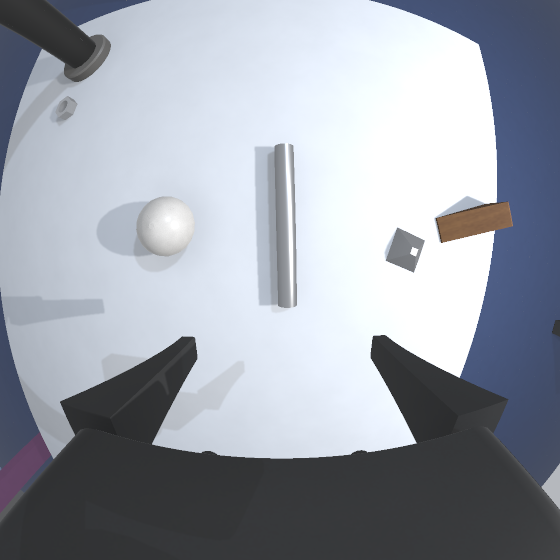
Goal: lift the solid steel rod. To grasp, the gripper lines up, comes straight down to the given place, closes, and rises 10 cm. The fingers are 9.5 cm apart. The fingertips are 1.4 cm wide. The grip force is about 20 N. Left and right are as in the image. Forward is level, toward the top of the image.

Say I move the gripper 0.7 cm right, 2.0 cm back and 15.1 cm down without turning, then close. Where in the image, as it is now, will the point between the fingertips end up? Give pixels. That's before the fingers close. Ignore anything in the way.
(289, 306)

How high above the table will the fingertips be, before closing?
0.9 cm

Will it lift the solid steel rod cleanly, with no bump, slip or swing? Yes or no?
No
